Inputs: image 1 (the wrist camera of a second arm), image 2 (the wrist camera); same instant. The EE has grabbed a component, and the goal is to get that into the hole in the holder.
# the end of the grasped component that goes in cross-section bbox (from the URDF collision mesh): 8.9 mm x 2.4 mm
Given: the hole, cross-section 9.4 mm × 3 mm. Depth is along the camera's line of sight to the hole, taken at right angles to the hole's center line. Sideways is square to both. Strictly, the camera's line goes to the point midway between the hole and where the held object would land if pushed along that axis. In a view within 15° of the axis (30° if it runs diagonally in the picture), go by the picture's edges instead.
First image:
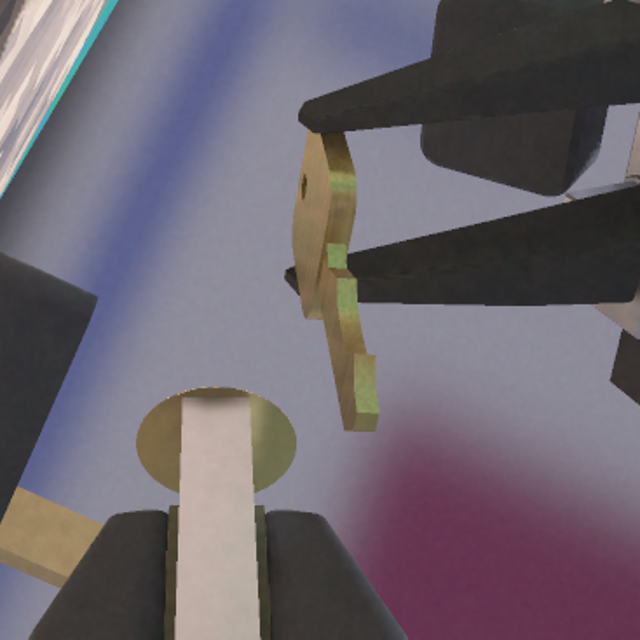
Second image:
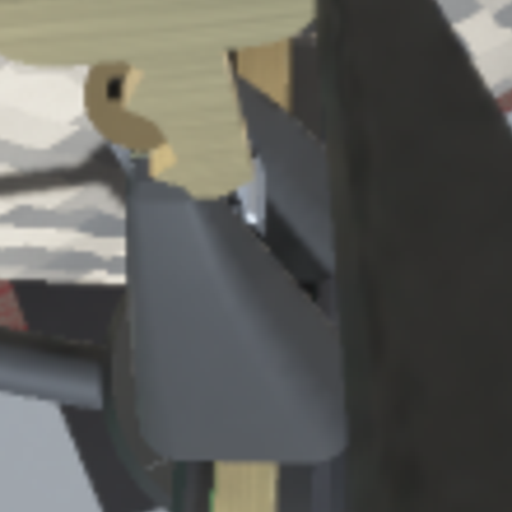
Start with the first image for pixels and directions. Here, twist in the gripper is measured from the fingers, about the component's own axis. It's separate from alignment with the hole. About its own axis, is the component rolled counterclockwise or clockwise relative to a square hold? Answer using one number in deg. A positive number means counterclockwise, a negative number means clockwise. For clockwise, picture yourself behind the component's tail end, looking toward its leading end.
3
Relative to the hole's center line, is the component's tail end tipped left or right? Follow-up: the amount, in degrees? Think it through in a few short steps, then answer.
Leading end at [366, 422]
50 mm back along its center line: [313, 175]
If it were straight, that would be at [321, 166]
The difference has a component of 8.8 px left
At about 6.68 px/mm, that's 8.8 / 6.68 = 1.3 mm
Its tail end leans asin(1.3 / 50) = 1° that way, so its leading end points right
=> left, 1°
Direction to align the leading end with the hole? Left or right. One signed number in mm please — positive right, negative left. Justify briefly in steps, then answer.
Leading end at [366, 422], hole at [216, 445]
Gap along the axis ≈ 11.3 mm
Pushed straight in, it lands at [382, 512]
Its miss has a component of 158.6 px right
Scale that way ≈ 10.58 px/mm
Offset = 158.6 / 10.58 = 15.0 mm
=> -15.0
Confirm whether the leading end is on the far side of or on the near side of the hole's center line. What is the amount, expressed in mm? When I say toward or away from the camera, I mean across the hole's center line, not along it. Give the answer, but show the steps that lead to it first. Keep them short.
The first image: leading end at [366, 422], hole at [216, 445]
The second image: leading end at [208, 185], hole at [149, 87]
Let g be the gap along the axis, d the offset away from the first image's camera, and s the offset to the right in the first image
s ≈ 15.0 mm
In the first image it looks 2.4 mm out along the axis: 0.75 g - 0.66 d + 0.07 s = 2.4
In the second image it looks 1.0 mm across the axis (right is positive): 0.84 d - 0.54 s = 1.0
Solving: g = 11.3 mm, d = 10.8 mm
=> far side, 10.8 mm
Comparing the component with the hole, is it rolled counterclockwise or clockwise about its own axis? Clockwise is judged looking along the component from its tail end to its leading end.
counterclockwise
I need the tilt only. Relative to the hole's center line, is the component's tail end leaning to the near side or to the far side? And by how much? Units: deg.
far side, 2°
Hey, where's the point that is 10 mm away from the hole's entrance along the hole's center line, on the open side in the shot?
[215, 367]
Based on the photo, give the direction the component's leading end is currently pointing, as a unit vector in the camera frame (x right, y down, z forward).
[0.01, 0.47, -0.88]
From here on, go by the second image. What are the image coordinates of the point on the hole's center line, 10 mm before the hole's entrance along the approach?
[129, 43]
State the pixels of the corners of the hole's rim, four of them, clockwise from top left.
[108, 76], [193, 74], [192, 99], [106, 100]
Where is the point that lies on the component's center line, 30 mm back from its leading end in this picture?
[153, 21]
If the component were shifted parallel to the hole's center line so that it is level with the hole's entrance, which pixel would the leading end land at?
[227, 226]
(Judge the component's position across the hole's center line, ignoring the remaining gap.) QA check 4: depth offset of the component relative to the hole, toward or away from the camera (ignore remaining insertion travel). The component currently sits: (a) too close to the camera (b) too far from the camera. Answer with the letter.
a
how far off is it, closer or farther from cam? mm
closer, 18.4 mm
